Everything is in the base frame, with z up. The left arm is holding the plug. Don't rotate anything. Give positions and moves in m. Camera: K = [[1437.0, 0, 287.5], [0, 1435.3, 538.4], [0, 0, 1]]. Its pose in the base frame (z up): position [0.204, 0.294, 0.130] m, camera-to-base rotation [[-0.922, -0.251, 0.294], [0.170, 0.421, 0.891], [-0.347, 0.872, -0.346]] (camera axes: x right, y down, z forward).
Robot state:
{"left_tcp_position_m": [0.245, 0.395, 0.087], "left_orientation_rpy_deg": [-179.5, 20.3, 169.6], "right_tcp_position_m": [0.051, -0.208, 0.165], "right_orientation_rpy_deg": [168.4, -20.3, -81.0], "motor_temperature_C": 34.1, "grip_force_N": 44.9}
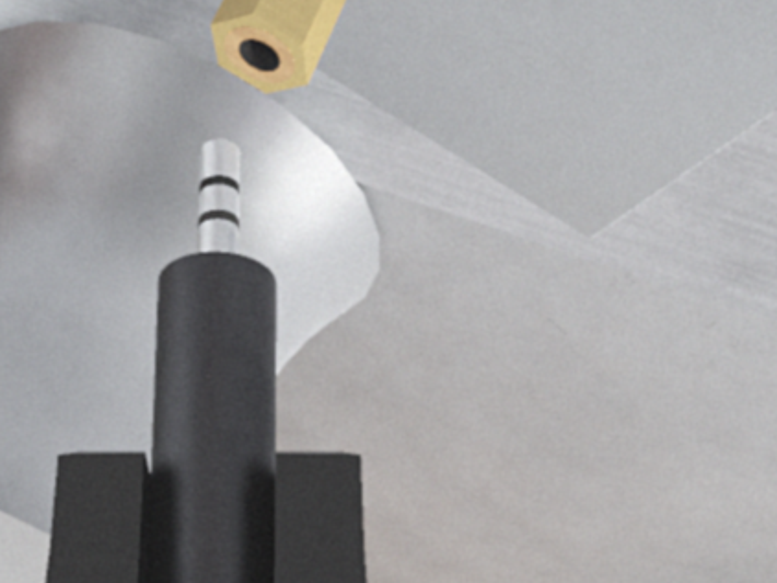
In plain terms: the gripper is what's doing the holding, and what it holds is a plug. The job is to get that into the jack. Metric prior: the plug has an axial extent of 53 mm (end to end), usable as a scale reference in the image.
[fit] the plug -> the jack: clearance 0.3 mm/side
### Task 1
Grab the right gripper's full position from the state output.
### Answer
[0.051, -0.208, 0.165]

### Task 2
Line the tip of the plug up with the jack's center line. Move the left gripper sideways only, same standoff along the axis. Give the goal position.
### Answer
[0.245, 0.394, 0.087]

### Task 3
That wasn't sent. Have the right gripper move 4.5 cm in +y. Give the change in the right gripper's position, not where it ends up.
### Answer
[0.000, 0.045, 0.000]
